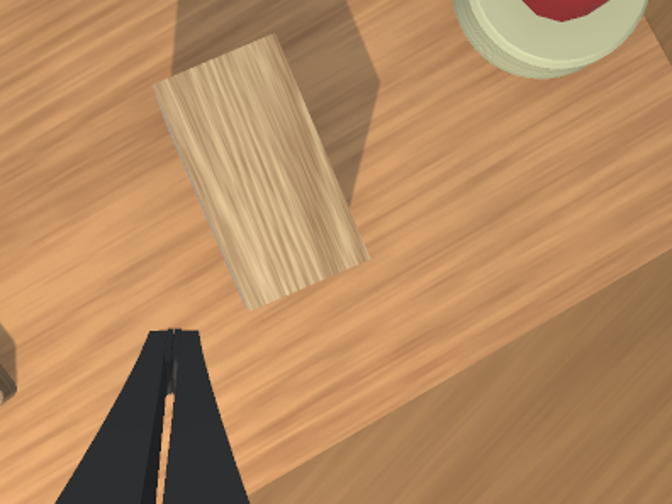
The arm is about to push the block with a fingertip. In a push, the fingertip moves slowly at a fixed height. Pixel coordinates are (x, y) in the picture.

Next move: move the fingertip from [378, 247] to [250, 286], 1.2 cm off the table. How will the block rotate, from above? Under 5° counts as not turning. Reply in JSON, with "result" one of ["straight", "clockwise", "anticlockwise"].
{"result": "clockwise"}
